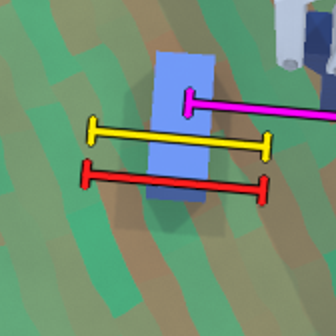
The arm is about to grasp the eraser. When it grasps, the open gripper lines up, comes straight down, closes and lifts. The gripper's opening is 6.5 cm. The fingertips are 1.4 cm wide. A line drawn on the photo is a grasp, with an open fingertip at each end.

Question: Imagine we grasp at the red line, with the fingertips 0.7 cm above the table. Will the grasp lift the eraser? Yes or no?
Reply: Yes
